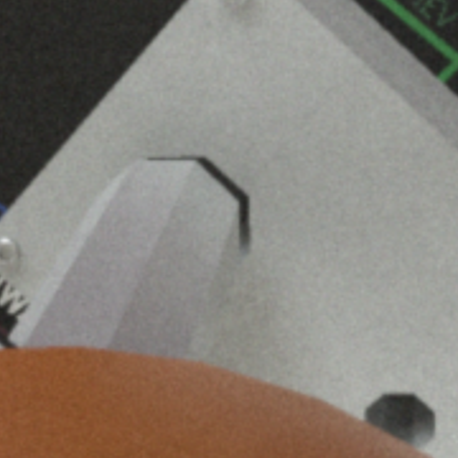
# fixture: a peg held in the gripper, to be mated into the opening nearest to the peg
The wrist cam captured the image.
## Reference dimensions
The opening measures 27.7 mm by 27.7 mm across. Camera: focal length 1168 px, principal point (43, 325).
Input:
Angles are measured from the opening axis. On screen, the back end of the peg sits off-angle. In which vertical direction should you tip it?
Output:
Up
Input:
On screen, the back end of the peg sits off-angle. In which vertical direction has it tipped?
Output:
Down
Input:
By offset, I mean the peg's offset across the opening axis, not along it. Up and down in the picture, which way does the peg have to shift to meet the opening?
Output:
Down
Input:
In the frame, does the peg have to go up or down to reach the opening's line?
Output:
It has to go down in the frame.
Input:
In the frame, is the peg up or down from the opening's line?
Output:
It's up from the line in the frame.
